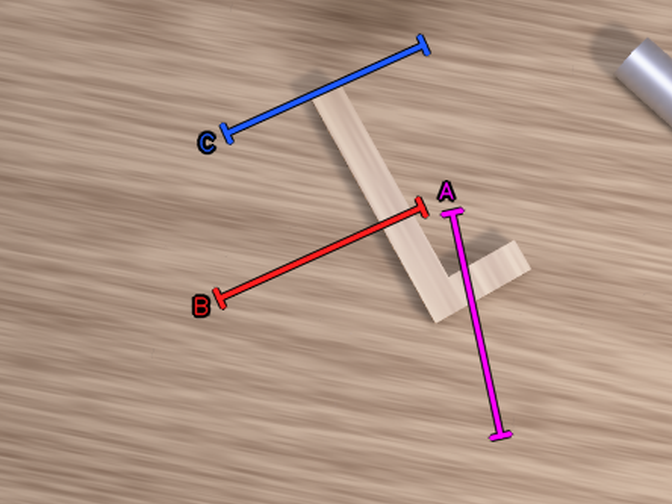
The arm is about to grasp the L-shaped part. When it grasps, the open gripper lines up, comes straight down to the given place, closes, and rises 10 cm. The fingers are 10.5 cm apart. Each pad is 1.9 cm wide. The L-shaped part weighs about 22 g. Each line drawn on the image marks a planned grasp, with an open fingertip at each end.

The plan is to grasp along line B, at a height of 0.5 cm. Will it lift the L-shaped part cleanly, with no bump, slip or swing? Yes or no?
Yes
